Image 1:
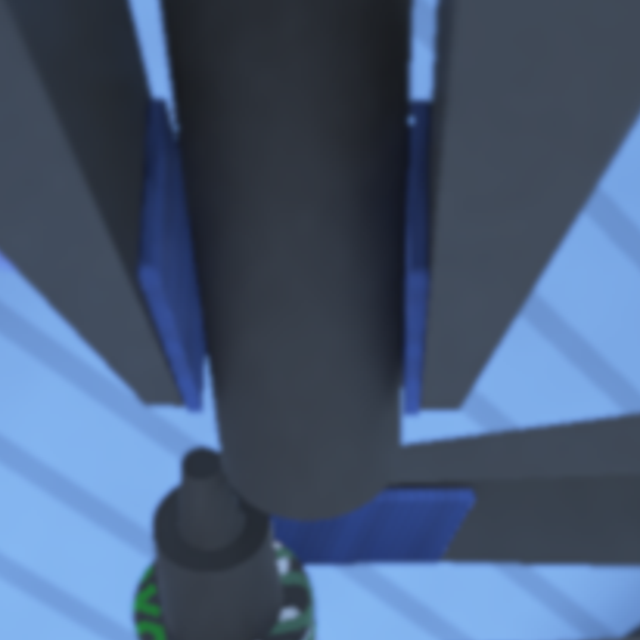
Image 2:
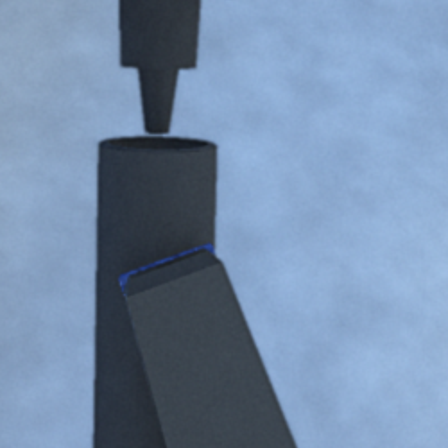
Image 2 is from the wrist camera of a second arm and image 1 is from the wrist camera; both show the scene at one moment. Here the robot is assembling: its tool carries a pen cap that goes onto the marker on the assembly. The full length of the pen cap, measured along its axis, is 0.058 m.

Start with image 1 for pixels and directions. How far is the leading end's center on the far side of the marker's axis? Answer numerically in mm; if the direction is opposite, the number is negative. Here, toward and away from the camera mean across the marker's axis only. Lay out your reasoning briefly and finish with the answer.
Image 1: leading end at (310, 447), marker at (201, 462)
Image 2: leading end at (157, 142), marker at (156, 132)
Let g be the gap along the axis, d the offset away from image 1's camera, and s the offset to the right in image 1
s ≈ 10.1 mm
In image 1 it looks -0.1 mm out along the axis: 0.6 g + 0.8 d - 0.05 s = -0.1
In image 2 it looks 1.3 mm out along the axis: 0.99 g + 0.01 d + 0.12 s = 1.3
Solving: g = 0.1 mm, d = 0.4 mm
Answer: 0.4

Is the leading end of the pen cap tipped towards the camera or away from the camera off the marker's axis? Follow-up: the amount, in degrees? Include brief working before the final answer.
Leading end at (310, 447)
30 mm back along its center line: (297, 209)
If it were straight, that would be at (297, 209)
The difference has a component of 0.0 px towards the camera
At about 9.44 px/mm, that's 0.0 / 9.44 = 0.0 mm
Its rear end leans asin(0.0 / 30) = 0° that way
Answer: 0°
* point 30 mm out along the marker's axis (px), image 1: (165, 226)
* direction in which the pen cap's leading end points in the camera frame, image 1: [0.02, 0.54, 0.84]
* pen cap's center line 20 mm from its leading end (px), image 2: (154, 283)
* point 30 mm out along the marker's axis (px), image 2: (152, 328)
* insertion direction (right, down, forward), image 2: [0.02, -1.00, -0.07]
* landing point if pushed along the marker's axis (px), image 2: (157, 141)
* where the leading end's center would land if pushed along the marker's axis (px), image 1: (310, 448)

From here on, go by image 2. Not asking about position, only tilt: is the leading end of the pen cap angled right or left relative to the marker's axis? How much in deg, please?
0°

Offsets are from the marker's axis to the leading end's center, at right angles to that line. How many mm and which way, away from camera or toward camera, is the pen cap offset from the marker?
10.1 mm toward the camera.

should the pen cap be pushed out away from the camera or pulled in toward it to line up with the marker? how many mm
pushed out away from the camera, 10.1 mm
